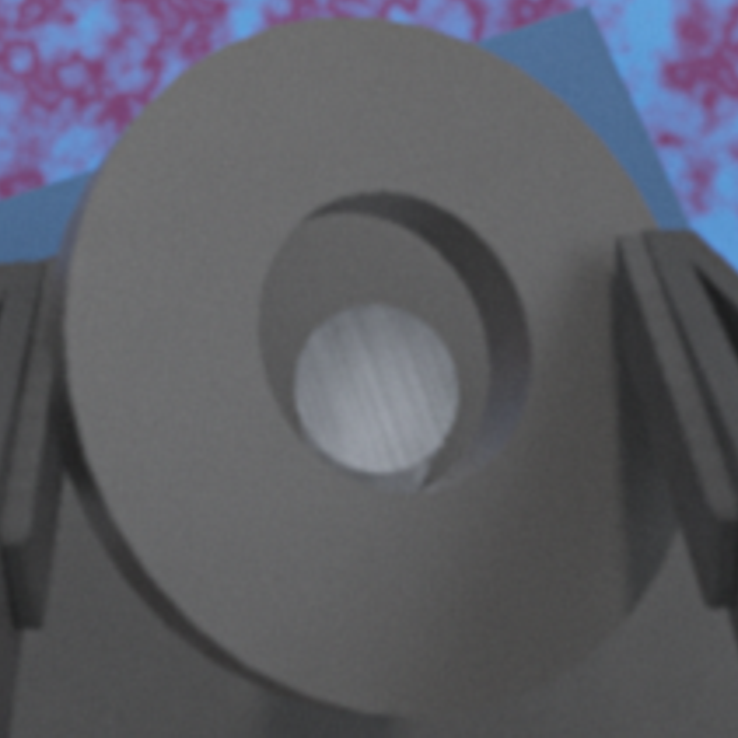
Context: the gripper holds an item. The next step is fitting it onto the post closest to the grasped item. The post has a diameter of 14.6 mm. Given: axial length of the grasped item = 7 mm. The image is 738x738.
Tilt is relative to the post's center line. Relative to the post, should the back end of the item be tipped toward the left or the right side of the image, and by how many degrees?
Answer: Toward the left side, 22 degrees
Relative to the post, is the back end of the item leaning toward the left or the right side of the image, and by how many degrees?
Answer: Toward the right side, 22 degrees
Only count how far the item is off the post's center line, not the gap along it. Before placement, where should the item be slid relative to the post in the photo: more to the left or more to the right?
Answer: It should be slid more to the right.
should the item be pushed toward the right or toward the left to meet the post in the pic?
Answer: toward the right
